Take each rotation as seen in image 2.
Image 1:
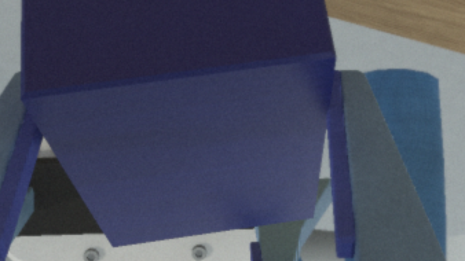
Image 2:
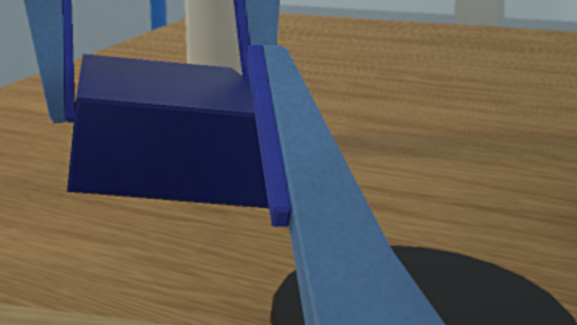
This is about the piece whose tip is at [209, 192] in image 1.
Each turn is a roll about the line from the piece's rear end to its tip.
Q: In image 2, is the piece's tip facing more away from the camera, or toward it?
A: Toward
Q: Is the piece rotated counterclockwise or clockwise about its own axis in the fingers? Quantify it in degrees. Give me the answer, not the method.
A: Clockwise, 8°
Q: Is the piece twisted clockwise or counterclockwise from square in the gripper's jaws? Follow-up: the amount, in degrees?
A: Clockwise, 8°
